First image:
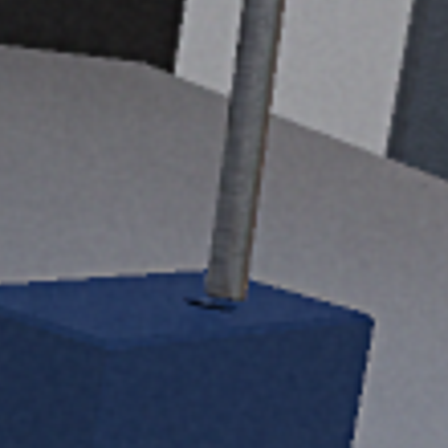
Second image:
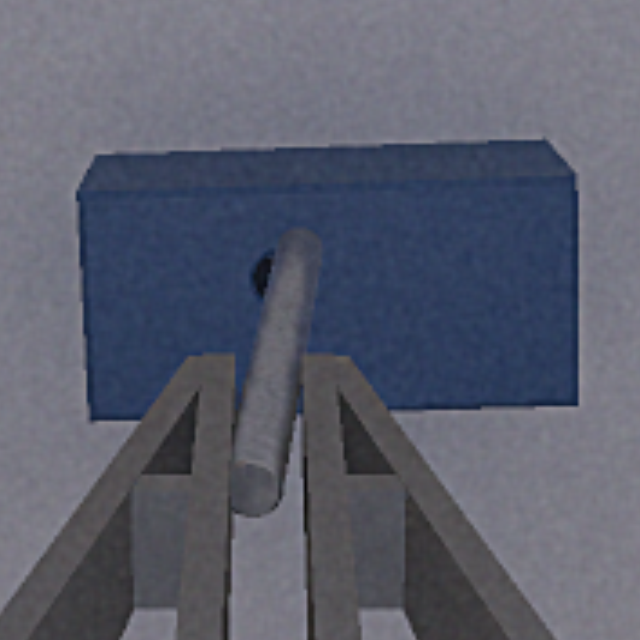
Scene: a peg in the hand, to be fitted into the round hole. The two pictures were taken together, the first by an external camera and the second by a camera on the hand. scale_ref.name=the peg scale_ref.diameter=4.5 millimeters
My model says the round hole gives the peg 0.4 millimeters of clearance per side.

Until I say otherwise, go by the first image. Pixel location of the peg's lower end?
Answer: (224, 298)

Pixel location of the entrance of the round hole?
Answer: (209, 304)

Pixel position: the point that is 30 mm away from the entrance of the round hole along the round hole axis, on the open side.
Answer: (256, 24)

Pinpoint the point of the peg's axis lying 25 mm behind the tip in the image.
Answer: (256, 61)

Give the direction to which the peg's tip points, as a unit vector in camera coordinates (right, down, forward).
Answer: [-0.13, 0.99, 0.10]

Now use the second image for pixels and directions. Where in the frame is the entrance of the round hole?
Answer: (280, 278)

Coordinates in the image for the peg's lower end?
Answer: (299, 249)

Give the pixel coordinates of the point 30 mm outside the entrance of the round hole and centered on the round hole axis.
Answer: (282, 351)

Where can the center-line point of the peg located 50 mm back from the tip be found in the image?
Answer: (261, 439)

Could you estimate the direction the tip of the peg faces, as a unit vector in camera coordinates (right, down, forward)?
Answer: [0.07, -0.31, 0.95]

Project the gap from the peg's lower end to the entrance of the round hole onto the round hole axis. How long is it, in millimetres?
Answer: 1 mm

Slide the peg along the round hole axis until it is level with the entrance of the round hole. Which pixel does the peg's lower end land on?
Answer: (299, 246)

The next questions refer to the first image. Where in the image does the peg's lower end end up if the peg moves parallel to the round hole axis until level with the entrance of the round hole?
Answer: (222, 312)

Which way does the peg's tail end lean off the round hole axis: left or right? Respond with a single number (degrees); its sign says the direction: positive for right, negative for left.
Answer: -2.0

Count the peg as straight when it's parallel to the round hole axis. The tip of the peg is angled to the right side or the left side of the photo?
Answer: It is angled to the right side.

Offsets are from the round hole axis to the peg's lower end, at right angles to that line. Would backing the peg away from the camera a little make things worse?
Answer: No

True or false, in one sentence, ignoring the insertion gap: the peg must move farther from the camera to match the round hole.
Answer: True, it must move farther from the camera.

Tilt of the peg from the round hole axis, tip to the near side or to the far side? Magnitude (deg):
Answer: Near side, 6.5°

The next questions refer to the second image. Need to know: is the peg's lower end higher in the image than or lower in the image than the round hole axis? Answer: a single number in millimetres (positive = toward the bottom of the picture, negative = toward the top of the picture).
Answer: -3
